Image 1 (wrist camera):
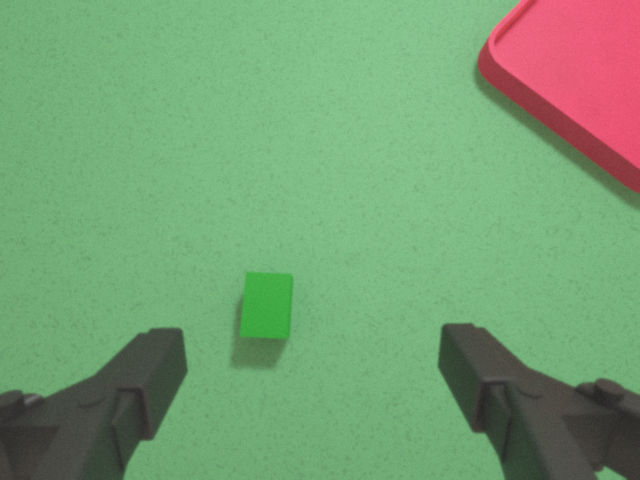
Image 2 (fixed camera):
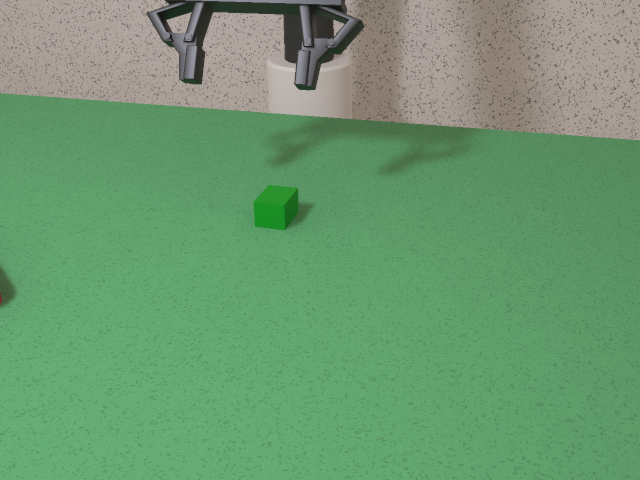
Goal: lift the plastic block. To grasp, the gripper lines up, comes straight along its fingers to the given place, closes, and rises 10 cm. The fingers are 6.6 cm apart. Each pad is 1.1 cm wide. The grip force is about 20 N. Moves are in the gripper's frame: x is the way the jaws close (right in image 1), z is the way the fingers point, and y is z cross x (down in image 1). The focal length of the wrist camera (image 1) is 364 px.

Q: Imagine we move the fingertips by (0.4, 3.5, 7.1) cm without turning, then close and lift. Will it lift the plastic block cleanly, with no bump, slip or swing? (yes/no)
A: no
